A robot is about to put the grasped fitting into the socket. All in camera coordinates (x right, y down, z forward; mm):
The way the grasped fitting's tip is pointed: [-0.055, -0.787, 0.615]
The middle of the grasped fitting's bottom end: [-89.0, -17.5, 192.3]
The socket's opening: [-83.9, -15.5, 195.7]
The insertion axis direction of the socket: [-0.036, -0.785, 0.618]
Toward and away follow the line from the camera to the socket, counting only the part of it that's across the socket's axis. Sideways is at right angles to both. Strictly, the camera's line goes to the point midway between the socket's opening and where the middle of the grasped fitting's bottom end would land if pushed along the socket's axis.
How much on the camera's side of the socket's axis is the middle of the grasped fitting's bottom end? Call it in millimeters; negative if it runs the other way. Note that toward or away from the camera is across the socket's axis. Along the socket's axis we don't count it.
1
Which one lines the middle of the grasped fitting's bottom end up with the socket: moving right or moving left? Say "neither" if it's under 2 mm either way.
Right
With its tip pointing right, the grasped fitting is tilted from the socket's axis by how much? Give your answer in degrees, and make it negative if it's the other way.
-1
